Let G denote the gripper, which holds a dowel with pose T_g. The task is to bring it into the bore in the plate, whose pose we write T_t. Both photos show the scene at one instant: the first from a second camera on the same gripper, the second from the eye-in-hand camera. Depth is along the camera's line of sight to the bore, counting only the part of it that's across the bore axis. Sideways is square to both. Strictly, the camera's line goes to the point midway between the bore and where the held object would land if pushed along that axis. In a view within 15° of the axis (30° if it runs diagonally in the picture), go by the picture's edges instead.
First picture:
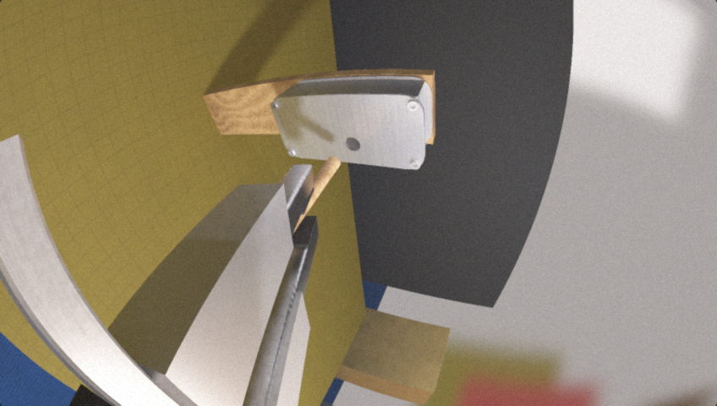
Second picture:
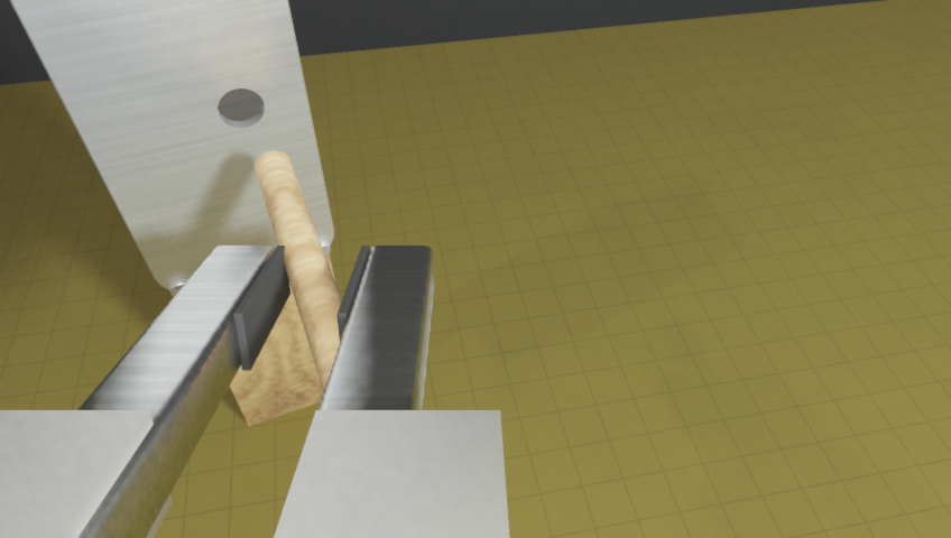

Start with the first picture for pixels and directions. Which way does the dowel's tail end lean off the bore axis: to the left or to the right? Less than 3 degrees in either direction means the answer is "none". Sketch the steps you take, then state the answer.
Tip at (334, 160)
20 mm back along its center line: (319, 181)
If it were straight, that would be at (320, 181)
The difference has a component of 0.7 px to the left
At about 1.74 px/mm, that's 0.7 / 1.74 = 0.4 mm
Its tail end leans asin(0.4 / 20) = 1° that way, so its tip points to the right
Answer: none
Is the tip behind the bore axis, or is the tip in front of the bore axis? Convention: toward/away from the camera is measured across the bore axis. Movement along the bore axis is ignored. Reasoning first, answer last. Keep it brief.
The first picture: tip at (334, 160), bore at (352, 144)
The second picture: tip at (272, 163), bore at (241, 108)
Let g be the gap along the axis, d the offset away from the first picture's camera, and s the offset to the right in the first picture
s ≈ -3.2 mm
In the first picture it looks 14.5 mm out along the axis: 0.67 g + 0.74 d + 0.01 s = 14.5
In the second picture it looks 2.8 mm across the axis (right is positive): 0.77 d + 0.64 s = 2.8
Solving: g = 14.7 mm, d = 6.3 mm
Answer: Behind
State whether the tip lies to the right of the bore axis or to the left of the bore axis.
Left
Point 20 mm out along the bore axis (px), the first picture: (339, 163)
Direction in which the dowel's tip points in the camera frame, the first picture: [0.39, -0.70, 0.60]
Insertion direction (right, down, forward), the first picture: [0.36, -0.71, 0.61]
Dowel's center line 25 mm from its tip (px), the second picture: (296, 236)
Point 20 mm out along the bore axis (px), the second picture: (257, 158)
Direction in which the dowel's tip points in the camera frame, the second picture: [-0.38, -0.71, 0.59]
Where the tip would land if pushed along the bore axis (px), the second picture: (260, 128)
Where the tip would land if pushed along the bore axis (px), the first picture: (344, 147)
